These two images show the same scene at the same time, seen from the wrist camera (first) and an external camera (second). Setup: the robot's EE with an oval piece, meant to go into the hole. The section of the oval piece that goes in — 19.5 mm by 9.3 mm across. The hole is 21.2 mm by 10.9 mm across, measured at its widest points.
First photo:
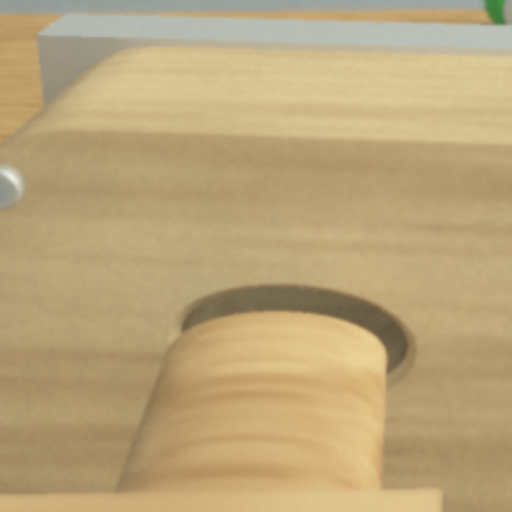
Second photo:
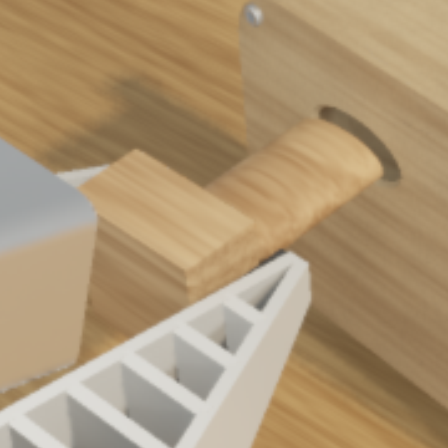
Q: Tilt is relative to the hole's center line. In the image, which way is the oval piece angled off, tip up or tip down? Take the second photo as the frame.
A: Tip up

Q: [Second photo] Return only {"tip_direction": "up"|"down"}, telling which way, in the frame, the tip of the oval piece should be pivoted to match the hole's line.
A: {"tip_direction": "down"}

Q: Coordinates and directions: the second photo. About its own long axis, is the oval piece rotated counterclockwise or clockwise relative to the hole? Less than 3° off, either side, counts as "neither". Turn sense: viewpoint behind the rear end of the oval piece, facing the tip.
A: neither

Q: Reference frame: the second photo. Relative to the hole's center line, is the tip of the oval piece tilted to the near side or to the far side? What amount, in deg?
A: far side, 3°
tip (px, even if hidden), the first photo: (276, 353)
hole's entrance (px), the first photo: (291, 345)
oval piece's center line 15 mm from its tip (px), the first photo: (253, 468)
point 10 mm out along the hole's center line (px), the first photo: (268, 414)
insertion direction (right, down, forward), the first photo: [0.07, -0.31, 0.95]
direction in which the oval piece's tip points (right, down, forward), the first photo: [-0.02, -0.31, 0.95]
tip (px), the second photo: (342, 147)
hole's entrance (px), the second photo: (355, 146)
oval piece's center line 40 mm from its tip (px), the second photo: (173, 268)
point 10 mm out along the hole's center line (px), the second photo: (312, 172)
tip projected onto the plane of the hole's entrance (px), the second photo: (351, 141)
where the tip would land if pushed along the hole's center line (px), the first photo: (281, 340)

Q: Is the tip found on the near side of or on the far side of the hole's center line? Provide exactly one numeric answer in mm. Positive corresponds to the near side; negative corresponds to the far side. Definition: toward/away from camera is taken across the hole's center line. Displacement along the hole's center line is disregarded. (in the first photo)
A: 0.2

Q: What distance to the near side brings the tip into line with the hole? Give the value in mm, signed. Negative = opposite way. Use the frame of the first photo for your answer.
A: -0.2
